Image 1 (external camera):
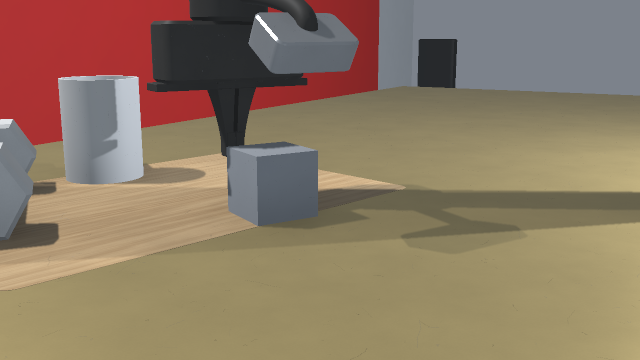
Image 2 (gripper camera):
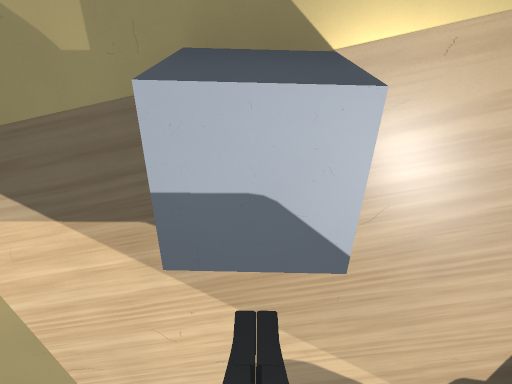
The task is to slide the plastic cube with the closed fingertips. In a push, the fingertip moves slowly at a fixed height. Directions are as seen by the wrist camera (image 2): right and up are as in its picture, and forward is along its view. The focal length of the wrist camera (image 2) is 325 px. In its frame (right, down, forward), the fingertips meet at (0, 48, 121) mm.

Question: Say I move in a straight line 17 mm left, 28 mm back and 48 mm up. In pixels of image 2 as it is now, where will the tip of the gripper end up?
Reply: (196, 192)

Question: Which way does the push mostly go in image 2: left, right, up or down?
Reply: up

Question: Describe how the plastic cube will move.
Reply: It slides, and turns clockwise by about 25° (seen from above).
